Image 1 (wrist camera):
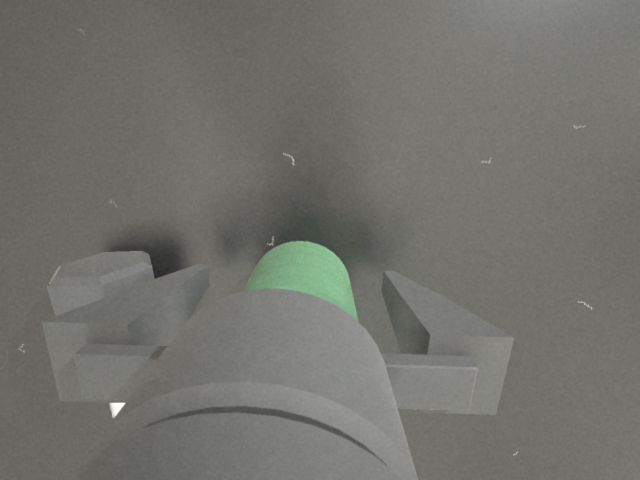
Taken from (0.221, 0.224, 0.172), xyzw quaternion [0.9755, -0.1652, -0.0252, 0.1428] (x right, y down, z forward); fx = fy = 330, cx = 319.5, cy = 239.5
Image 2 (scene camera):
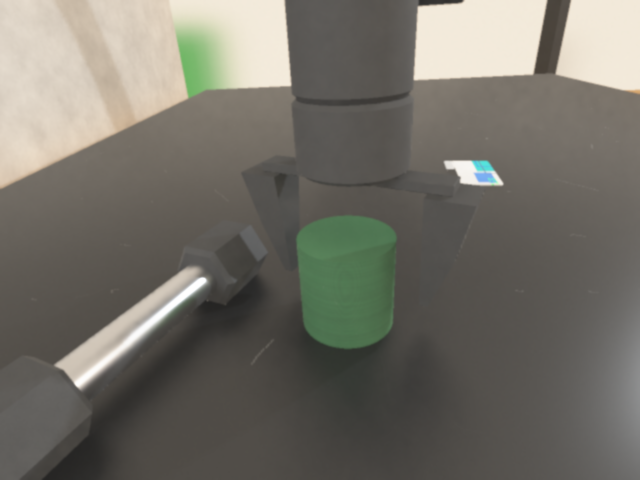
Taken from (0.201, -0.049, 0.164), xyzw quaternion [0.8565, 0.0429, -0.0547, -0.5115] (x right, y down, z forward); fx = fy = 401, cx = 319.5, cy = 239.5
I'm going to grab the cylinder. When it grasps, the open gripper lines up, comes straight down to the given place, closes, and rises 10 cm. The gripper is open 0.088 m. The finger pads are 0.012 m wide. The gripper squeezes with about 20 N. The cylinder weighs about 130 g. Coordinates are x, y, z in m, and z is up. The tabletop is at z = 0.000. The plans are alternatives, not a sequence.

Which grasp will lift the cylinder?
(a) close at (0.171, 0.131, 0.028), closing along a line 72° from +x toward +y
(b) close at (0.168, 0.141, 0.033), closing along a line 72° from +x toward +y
(b)

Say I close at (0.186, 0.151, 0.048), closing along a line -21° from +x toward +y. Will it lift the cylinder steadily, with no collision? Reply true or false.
true

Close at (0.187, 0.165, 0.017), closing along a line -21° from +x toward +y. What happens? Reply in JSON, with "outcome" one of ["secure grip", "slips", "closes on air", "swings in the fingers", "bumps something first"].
{"outcome": "secure grip"}
